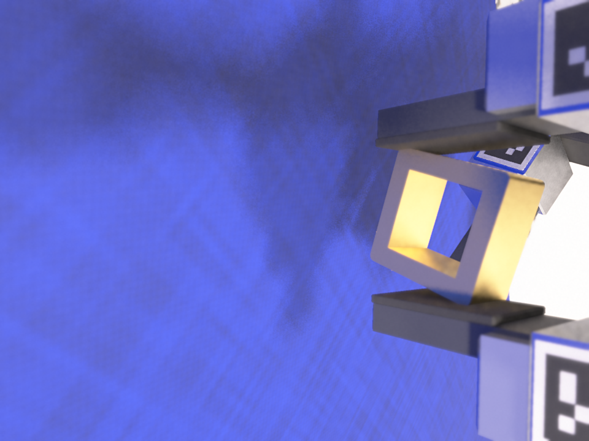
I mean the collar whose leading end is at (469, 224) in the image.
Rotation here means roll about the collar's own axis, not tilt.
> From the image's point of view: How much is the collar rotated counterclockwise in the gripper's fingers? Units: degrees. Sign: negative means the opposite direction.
-16
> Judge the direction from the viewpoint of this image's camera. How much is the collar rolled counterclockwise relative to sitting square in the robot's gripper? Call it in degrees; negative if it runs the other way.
-16
